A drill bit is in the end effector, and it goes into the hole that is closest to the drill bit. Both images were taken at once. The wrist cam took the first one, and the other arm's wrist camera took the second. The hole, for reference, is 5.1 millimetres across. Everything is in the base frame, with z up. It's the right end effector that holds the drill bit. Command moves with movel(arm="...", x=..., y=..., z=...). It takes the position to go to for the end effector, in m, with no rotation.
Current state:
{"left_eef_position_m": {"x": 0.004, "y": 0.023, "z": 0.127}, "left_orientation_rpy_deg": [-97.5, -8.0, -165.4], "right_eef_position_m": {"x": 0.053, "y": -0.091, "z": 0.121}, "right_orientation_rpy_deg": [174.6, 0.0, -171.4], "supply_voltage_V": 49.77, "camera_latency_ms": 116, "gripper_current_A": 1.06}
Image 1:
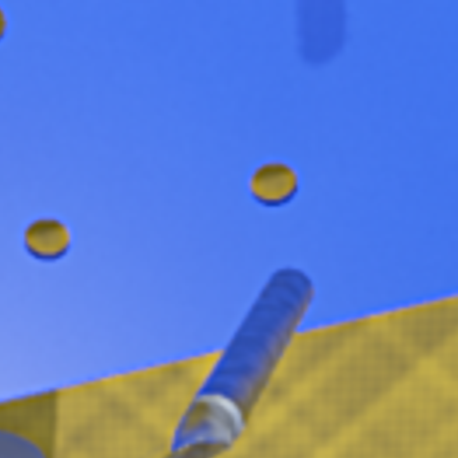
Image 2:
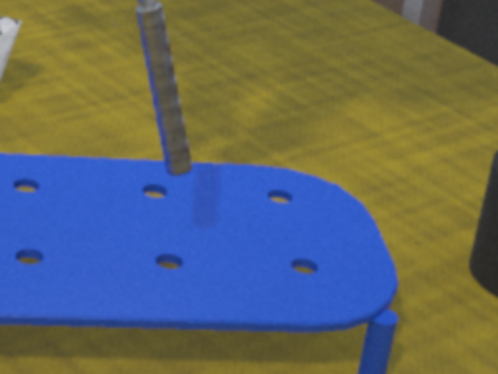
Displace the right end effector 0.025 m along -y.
movel(arm="right", x=0.053, y=-0.116, z=0.121)
